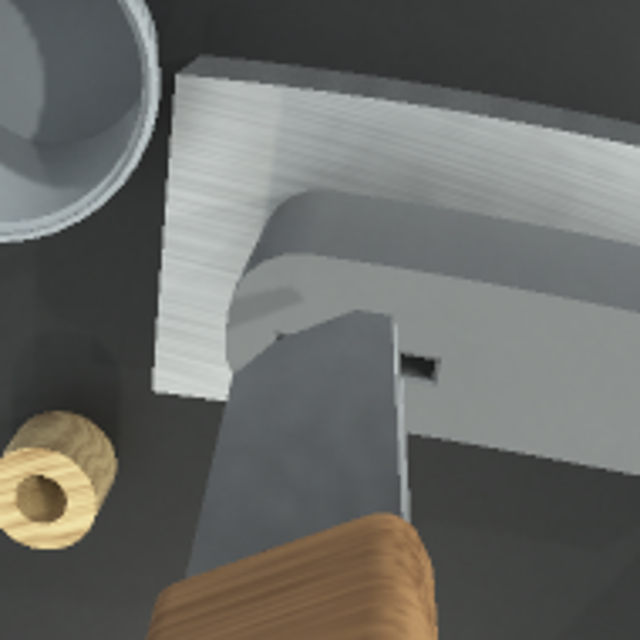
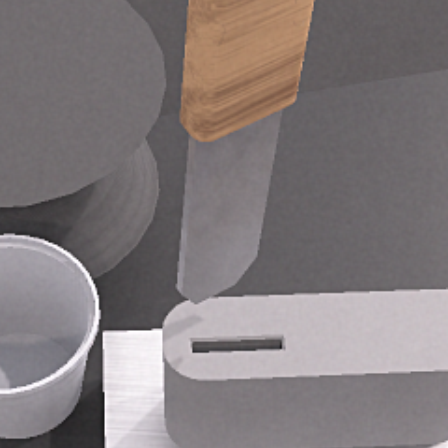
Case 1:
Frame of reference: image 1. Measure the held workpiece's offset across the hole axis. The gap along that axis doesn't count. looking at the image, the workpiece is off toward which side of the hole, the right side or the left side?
the left side
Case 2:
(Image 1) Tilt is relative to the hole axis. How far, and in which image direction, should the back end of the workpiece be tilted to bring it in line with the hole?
3° to the left
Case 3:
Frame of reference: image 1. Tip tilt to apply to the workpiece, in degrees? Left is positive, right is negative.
-3°
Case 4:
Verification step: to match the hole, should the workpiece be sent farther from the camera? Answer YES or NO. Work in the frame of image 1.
YES
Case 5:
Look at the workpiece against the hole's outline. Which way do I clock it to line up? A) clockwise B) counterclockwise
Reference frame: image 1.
A
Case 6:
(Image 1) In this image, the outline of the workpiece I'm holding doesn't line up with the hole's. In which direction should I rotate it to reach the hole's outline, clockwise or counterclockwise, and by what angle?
Clockwise, 30°.
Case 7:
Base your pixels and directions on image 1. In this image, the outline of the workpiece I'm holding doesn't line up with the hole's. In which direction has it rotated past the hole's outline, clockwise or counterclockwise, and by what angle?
Counterclockwise, 30°.
